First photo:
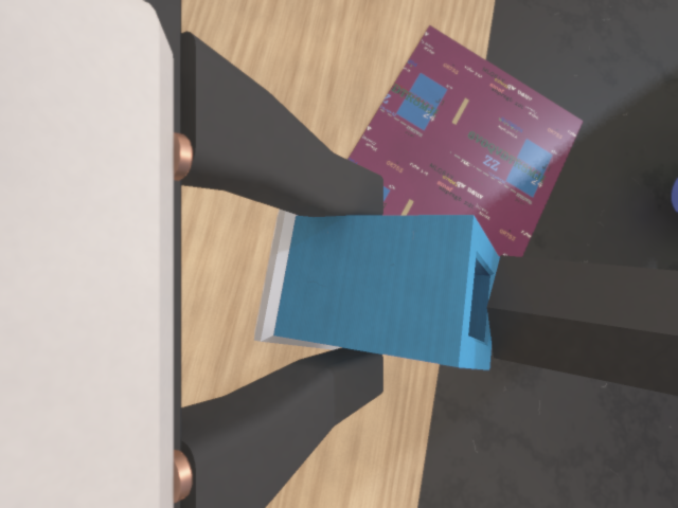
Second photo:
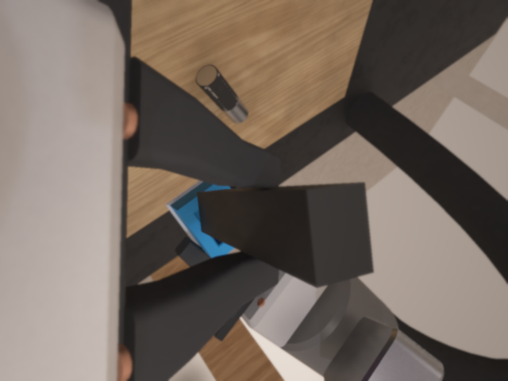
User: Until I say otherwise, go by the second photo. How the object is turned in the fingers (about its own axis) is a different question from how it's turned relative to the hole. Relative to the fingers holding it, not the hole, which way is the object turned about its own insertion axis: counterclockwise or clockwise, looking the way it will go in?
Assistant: Counterclockwise
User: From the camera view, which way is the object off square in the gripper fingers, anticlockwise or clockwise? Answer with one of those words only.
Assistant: anticlockwise
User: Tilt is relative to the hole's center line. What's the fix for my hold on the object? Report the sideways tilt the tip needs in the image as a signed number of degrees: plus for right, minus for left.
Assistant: 3°
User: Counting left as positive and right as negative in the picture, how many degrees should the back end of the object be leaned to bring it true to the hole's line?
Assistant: 3°
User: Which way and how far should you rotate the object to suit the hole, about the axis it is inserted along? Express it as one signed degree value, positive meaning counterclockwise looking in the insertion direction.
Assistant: +29°
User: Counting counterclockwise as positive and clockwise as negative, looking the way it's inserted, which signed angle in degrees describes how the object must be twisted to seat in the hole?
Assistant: 29°
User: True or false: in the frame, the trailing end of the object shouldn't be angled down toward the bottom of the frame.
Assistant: False
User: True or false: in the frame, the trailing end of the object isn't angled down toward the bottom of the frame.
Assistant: True
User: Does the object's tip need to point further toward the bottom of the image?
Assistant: No
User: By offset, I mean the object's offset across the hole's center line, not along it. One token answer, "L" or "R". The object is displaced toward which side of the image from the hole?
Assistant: L
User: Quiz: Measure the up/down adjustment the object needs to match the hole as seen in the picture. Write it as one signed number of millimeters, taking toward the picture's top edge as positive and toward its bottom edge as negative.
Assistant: -4.8 mm
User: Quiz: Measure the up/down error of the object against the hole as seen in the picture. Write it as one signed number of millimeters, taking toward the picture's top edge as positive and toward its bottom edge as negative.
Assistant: +4.8 mm
